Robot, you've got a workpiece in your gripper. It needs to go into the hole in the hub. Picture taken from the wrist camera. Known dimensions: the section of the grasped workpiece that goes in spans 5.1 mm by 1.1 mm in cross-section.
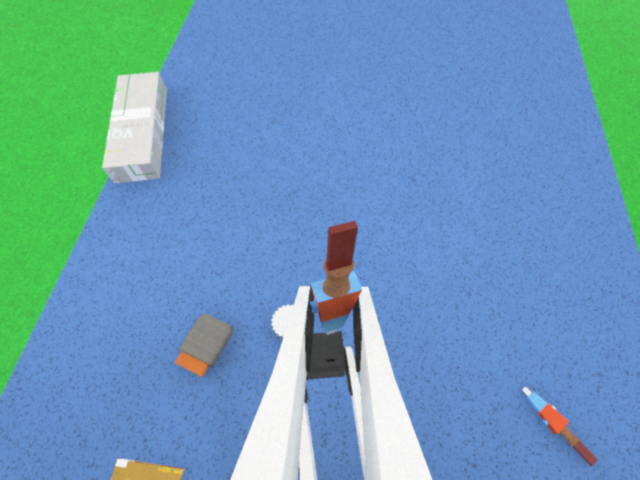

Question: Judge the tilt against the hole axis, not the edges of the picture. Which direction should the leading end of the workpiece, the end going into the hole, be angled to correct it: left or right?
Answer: right
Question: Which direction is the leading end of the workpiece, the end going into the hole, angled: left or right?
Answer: left
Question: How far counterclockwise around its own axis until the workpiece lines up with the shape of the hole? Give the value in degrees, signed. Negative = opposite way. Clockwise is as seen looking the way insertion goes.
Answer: -13.7
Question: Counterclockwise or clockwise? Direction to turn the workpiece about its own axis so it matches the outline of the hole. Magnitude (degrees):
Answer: 13.7° clockwise
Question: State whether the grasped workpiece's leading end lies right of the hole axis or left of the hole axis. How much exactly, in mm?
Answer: 0.2 mm left
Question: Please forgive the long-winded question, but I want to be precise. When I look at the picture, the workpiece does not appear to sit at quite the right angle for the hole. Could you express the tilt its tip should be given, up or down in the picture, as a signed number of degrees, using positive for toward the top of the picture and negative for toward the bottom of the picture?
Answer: +6.4°
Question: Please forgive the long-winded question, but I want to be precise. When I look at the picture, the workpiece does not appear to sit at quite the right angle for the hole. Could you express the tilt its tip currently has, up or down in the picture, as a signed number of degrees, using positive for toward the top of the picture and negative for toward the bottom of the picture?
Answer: -6.4°
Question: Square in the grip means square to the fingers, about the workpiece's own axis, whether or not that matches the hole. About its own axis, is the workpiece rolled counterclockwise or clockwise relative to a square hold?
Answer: Counterclockwise
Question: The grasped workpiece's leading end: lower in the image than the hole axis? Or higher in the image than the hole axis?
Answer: Lower
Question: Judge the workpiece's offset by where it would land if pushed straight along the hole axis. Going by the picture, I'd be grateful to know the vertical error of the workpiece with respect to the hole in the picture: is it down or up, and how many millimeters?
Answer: Down, 3.3 mm
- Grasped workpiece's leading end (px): (331, 332)
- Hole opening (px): (330, 360)
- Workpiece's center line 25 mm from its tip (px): (334, 305)
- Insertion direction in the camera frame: [-0.01, 0.48, 0.88]
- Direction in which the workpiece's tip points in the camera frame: [-0.05, 0.58, 0.82]
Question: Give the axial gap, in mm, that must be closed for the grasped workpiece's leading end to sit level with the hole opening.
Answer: Hard to tell when looking along the axis: roughly 51 to 74 mm. A look from the side would help.
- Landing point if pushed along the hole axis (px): (330, 366)
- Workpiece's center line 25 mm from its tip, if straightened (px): (331, 312)
